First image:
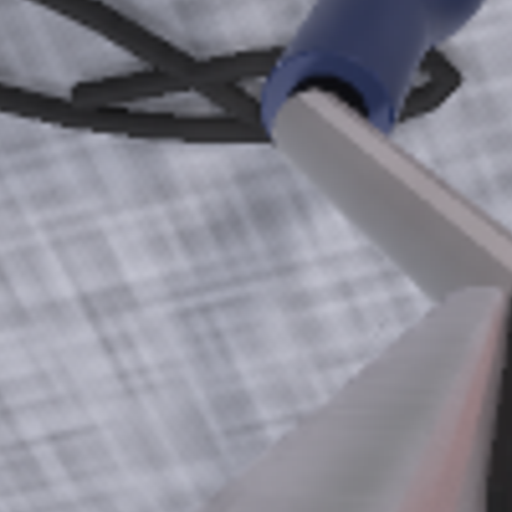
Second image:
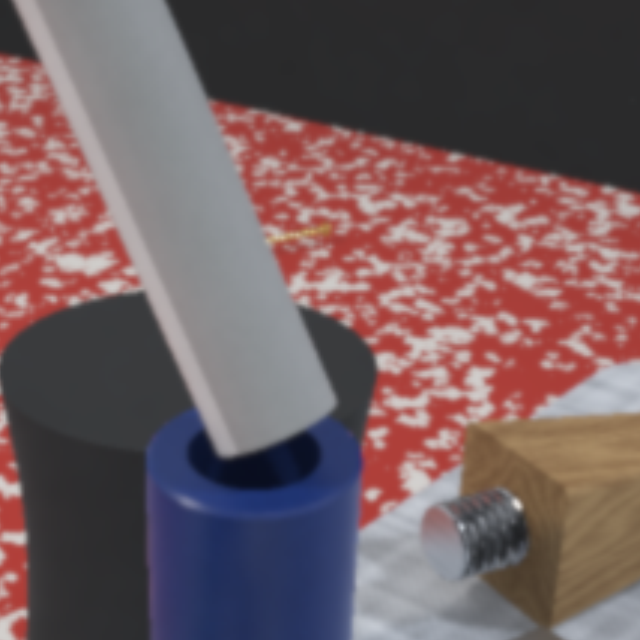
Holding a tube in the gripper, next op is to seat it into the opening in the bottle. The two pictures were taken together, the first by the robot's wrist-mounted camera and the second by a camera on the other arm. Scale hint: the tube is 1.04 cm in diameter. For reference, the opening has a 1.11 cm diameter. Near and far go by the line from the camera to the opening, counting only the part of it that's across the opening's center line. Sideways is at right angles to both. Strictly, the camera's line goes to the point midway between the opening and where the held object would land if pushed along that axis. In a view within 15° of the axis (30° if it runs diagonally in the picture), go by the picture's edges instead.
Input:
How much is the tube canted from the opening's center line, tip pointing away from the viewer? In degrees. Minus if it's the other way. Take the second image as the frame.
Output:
-19

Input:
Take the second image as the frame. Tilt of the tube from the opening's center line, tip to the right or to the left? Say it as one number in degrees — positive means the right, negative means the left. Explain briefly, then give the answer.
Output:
Tip at (276, 426)
30 mm back along its center line: (122, 76)
If it were straight, that would be at (285, 66)
The difference has a component of 168.7 px to the left
At about 13.62 px/mm, that's 168.7 / 13.62 = 12.4 mm
Its rear end leans asin(12.4 / 30) = 24° that way, so its tip points to the right
Answer: 24

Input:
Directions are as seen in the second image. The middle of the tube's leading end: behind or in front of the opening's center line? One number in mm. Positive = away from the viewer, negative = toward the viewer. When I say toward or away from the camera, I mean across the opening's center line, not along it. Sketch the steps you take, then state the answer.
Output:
The second image: tip at (276, 426), opening at (254, 452)
The first image: tip at (311, 129), opening at (326, 112)
Let g be the gap along the axis, d the offset away from the second image's camera, and s the offset to the right in the second image
s ≈ 1.8 mm
In the second image it looks 2.1 mm out along the axis: 0.83 g + 0.55 d = 2.1
In the first image it looks -0.6 mm across the axis (right is positive): 0.99 d - 0.16 s = -0.6
Solving: g = 2.7 mm, d = -0.3 mm
Answer: -0.3

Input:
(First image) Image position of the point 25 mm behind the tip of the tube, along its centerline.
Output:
(372, 181)

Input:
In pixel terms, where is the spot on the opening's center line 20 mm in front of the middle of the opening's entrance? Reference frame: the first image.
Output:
(290, 181)

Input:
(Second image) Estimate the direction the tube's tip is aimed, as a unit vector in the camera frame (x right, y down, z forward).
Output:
[0.41, 0.88, 0.22]

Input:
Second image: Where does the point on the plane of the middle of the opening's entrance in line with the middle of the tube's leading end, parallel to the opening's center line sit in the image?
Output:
(275, 455)

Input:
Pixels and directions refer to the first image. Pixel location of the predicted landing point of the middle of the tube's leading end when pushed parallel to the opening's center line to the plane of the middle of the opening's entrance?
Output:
(316, 120)

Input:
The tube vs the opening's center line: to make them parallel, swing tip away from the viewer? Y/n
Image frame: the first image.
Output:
no

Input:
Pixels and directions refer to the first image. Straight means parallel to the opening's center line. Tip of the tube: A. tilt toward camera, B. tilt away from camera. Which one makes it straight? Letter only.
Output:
A
